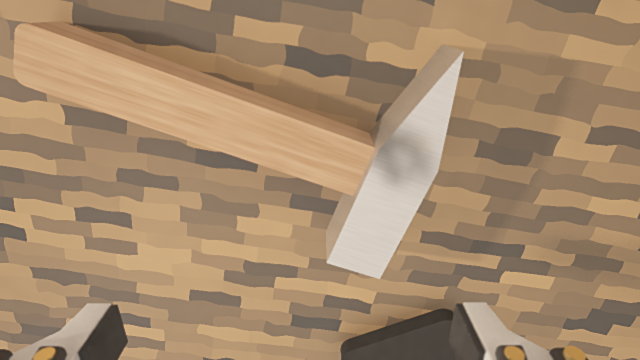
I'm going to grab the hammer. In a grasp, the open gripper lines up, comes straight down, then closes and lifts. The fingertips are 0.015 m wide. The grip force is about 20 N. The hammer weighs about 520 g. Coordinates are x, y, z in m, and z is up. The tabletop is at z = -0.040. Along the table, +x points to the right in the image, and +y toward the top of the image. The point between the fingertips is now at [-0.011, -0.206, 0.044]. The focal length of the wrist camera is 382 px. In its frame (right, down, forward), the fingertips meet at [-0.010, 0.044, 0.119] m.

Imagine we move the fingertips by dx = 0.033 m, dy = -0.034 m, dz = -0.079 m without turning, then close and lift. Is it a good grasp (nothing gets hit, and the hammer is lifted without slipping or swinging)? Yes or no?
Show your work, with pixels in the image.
Open fingertips: [266, 259] and [457, 259]
Their height above the table: 0.005 m
Way in: clear.
The fingers overlap it by 0.022 m from their tips.
They only catch its edge, so the first finger pushes it aside.
Answer: No

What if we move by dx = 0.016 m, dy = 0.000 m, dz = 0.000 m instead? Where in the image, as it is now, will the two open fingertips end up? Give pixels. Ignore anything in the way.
[175, 322] and [503, 321]
